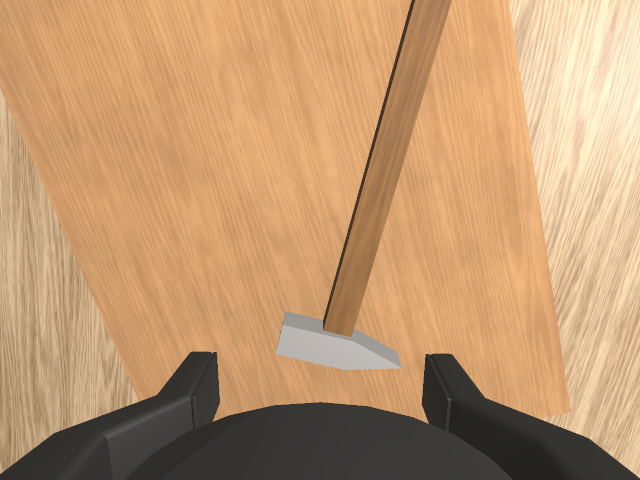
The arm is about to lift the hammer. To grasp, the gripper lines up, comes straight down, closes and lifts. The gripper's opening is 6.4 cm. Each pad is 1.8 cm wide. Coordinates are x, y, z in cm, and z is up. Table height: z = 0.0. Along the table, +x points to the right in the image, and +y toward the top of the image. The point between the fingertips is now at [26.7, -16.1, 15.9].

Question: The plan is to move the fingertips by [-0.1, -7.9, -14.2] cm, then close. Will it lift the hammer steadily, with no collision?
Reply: No

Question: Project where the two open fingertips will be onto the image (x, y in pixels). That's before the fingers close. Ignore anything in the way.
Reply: [274, 361] and [366, 362]
